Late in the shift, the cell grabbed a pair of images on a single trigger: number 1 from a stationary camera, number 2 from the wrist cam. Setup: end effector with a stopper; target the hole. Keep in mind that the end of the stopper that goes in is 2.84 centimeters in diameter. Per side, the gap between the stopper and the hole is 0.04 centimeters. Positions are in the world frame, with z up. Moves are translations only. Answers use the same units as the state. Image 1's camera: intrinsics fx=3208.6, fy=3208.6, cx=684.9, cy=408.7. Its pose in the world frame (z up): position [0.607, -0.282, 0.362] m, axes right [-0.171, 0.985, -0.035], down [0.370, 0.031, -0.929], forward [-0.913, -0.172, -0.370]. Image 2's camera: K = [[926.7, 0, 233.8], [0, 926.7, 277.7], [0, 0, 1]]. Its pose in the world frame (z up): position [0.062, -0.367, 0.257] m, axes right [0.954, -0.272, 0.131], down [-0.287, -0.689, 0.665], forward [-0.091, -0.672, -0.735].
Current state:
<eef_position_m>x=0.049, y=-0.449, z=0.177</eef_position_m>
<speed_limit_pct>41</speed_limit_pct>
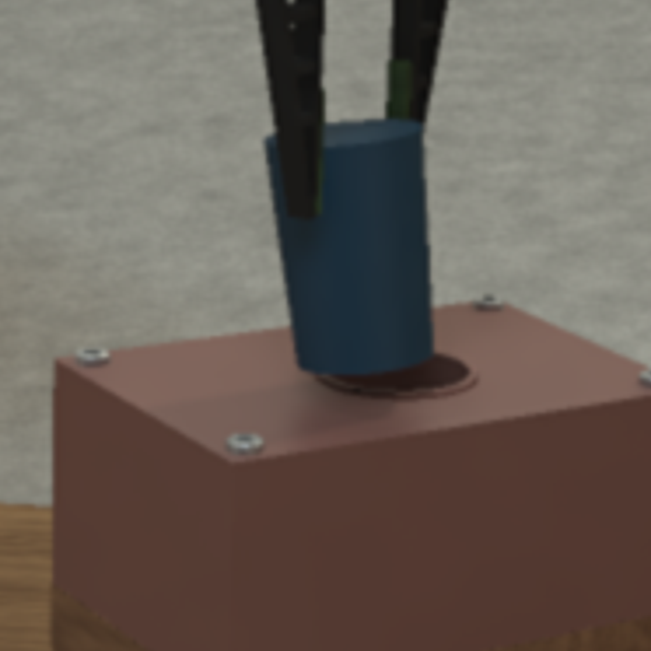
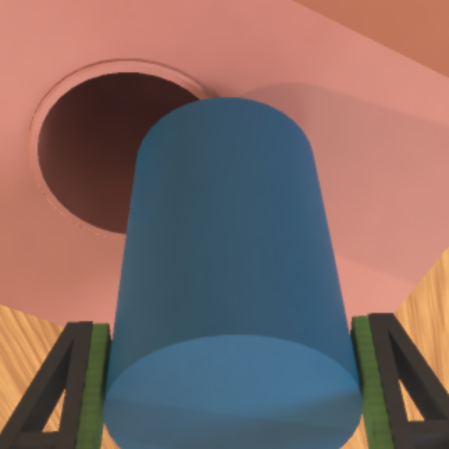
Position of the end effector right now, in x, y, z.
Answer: x=0.049, y=-0.449, z=0.177
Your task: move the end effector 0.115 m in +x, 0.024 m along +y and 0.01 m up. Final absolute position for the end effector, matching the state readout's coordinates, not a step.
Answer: x=0.164, y=-0.425, z=0.187
